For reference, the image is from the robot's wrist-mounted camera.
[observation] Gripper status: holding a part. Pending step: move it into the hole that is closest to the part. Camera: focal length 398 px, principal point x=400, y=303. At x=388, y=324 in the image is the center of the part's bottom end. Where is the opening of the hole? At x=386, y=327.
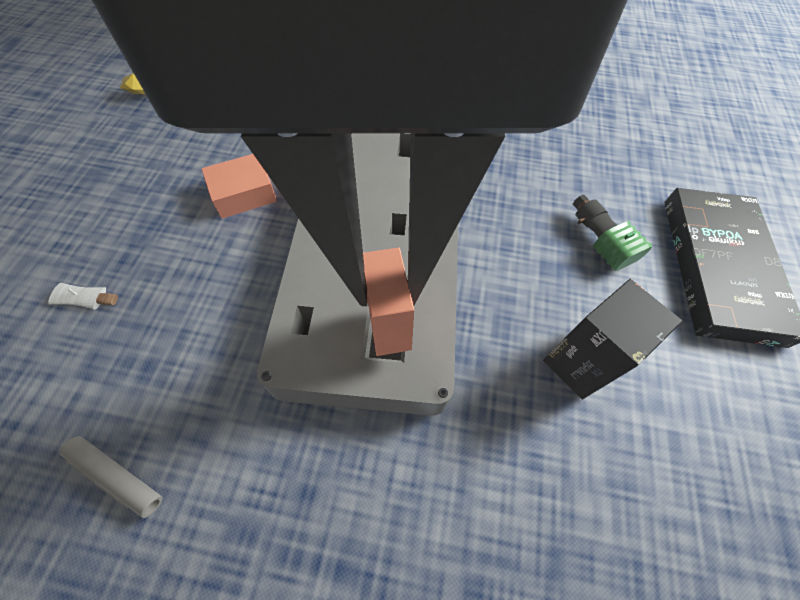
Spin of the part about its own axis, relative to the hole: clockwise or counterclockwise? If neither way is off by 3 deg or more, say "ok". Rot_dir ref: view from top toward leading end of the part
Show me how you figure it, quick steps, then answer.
Across its leading end, its midline runs from x=371, y=326 to x=405, y=321
Matched to the hole, that would run from x=371, y=322 to x=405, y=325
So it's rolled about 16° counterclockwise
So: Counterclockwise
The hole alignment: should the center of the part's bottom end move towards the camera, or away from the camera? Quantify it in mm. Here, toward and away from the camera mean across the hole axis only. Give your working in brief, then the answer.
Leading end at x=388, y=324, hole at x=386, y=327
Gap along the axis ≈ 11.4 mm
Pushed straight in, it lands at x=388, y=333
Its miss has a component of 5.3 px towards the camera
Scale that way ≈ 1.69 px/mm
Offset = 5.3 / 1.69 = 3.1 mm
So: 3.1 mm away
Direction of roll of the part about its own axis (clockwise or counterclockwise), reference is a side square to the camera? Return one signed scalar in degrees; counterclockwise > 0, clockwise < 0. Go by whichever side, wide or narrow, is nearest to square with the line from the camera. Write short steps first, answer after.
Across its leading end, its midline runs from x=371, y=326 to x=405, y=321
Square to the camera, that would run from x=371, y=325 to x=405, y=323
So it's rolled about 7° counterclockwise
So: 7
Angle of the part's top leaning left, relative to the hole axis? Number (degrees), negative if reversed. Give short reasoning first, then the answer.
Leading end at x=388, y=324
30 mm back along its center line: x=386, y=292
If it were straight, that would be at x=388, y=295
The difference has a component of 1.8 px left
At about 2.24 px/mm, that's 1.8 / 2.24 = 0.8 mm
Its top leans asin(0.8 / 30) = 2° that way, so its leading end points right
So: 2
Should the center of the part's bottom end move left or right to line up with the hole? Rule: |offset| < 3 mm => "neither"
neither
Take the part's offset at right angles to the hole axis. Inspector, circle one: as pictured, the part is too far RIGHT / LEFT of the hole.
Right
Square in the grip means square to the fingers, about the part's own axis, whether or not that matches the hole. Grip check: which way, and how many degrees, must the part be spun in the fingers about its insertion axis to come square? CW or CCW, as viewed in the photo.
CW 10°
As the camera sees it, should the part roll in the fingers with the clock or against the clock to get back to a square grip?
with the clock
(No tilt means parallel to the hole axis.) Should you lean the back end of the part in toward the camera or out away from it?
toward
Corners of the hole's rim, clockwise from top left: x=372, y=298, x=406, y=301, x=400, y=359, x=364, y=355
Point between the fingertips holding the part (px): x=387, y=303
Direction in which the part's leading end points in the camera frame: [0.00, 0.51, 0.86]
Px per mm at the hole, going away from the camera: 1.7
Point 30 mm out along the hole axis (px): x=386, y=301
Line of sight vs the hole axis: 25 deg
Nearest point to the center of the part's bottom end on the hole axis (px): x=386, y=318
